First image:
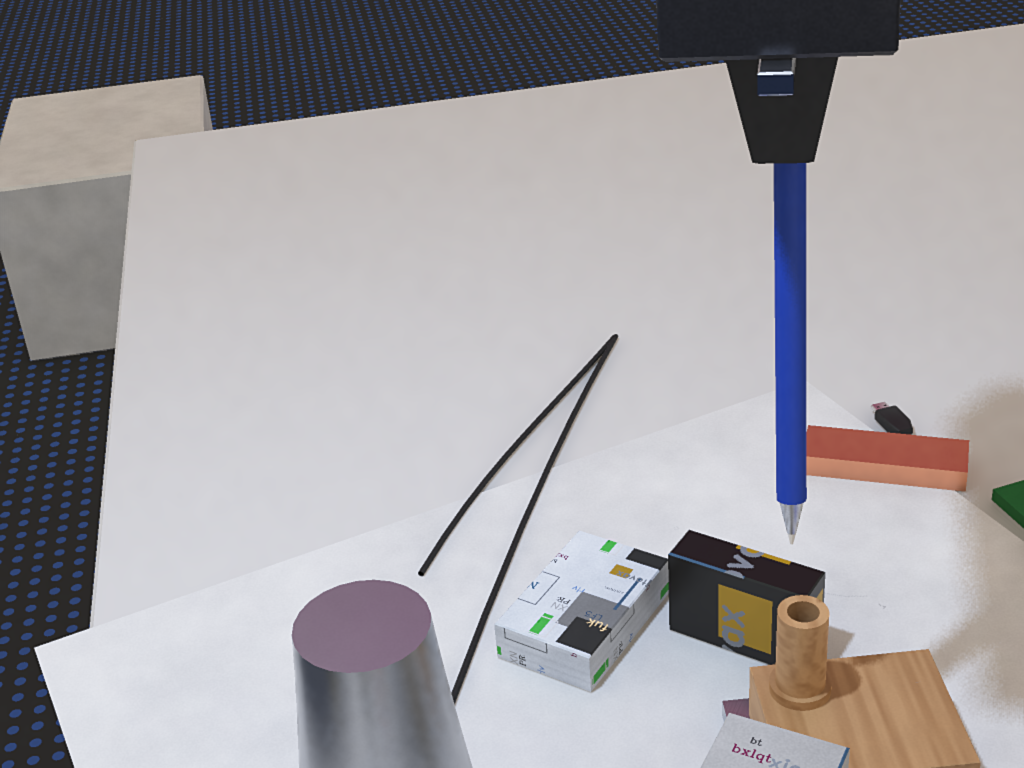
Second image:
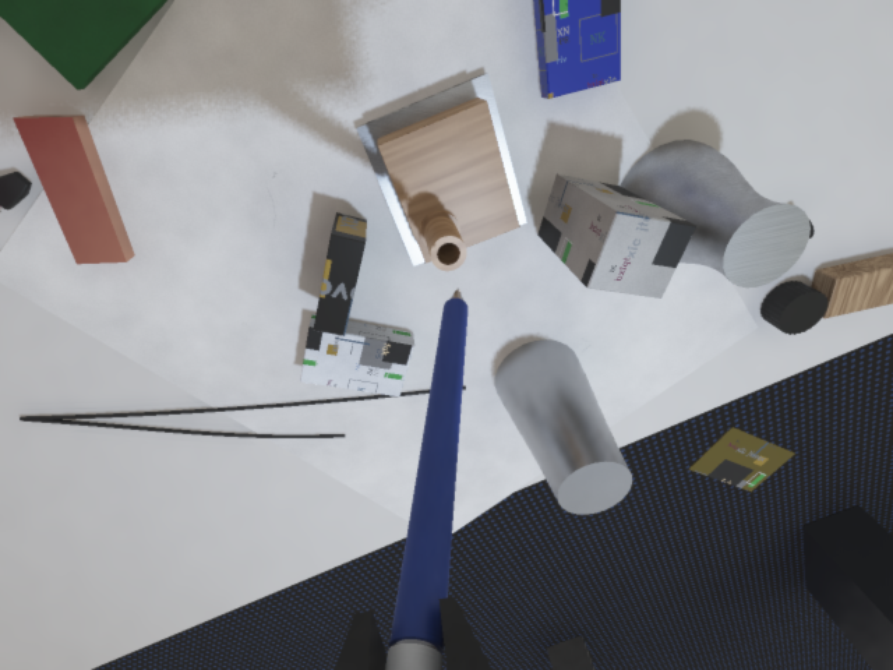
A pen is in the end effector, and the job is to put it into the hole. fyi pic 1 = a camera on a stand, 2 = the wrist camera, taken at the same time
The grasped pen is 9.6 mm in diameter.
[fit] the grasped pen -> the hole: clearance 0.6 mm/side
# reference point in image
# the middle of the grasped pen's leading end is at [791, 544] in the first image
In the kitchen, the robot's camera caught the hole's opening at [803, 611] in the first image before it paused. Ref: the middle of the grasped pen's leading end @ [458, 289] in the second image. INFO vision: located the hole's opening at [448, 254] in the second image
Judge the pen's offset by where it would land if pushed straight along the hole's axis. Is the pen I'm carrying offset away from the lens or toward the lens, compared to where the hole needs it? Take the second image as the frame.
It's offset away from the lens.
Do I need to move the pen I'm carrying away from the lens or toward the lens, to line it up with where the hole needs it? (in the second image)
I need to move it toward the lens.
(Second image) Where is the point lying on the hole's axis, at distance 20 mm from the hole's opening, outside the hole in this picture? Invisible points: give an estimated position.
[455, 271]
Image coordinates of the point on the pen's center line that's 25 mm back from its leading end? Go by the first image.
[791, 472]
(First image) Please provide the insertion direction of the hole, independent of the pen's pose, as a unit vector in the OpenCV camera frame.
[0.07, 0.85, 0.52]
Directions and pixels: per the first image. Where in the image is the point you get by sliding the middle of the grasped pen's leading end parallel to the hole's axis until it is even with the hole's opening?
[789, 610]
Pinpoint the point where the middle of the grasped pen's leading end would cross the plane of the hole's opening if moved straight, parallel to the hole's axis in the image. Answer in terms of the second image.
[448, 263]
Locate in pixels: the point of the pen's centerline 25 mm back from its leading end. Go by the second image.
[454, 321]
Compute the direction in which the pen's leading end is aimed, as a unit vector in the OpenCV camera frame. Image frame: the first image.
[0.07, 0.94, 0.33]
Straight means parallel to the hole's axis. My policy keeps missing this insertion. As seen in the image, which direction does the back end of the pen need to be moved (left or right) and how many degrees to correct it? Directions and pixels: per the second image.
Right, 12 degrees
